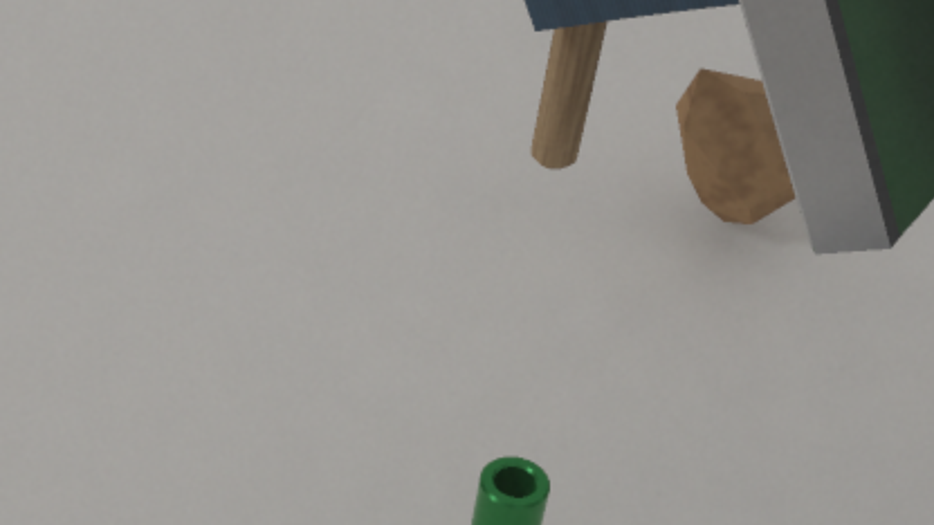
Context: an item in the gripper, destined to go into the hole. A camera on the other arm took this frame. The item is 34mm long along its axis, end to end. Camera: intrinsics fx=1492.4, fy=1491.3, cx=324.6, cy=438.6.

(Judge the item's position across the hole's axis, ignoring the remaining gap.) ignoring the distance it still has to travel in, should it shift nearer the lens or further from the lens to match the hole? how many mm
nearer the lens, 1.4 mm

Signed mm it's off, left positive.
3.4 mm
